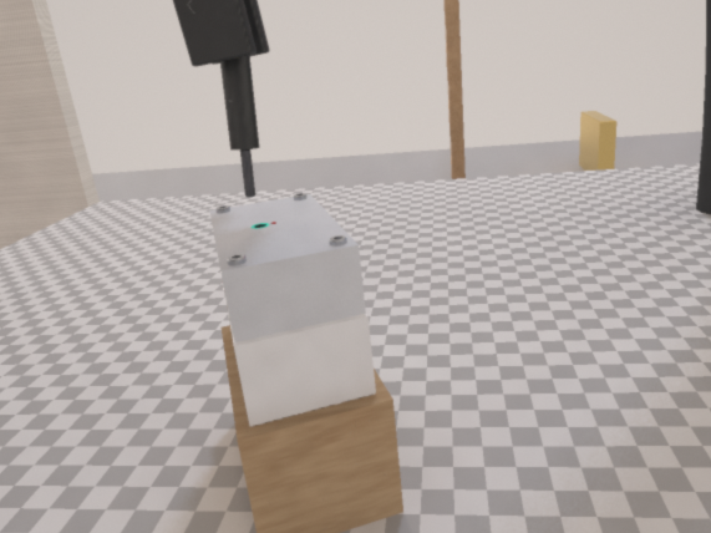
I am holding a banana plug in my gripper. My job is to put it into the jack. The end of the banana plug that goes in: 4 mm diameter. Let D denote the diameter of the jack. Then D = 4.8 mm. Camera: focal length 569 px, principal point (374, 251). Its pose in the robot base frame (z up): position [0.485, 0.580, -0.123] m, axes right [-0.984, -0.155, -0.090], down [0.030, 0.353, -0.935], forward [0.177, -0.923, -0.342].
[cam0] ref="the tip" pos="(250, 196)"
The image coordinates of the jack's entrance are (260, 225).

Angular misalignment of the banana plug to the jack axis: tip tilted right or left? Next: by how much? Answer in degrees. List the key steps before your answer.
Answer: Tip at (250, 196)
30 mm back along its center line: (241, 115)
If it were straight, that would be at (236, 116)
The difference has a component of 4.5 px right
At about 2.8 px/mm, that's 4.5 / 2.8 = 1.6 mm
Its top leans asin(1.6 / 30) = 3° that way, so its tip points left
So: left, 3°

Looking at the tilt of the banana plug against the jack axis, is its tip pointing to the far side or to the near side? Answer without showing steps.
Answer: near side

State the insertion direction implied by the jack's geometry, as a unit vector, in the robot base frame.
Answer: [0.00, 0.00, -1.00]

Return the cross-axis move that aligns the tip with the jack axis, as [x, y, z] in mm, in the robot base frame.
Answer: [-2.7, 2.1, 0.0]

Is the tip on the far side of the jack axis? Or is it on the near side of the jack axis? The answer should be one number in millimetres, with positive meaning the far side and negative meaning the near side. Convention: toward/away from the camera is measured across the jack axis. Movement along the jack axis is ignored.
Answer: 3.0

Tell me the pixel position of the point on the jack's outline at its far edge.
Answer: (259, 224)

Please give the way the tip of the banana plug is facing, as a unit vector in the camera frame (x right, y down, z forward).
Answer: [0.06, 0.97, 0.25]

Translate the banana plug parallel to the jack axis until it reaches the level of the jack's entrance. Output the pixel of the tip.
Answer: (255, 224)

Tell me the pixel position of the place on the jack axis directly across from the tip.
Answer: (255, 197)
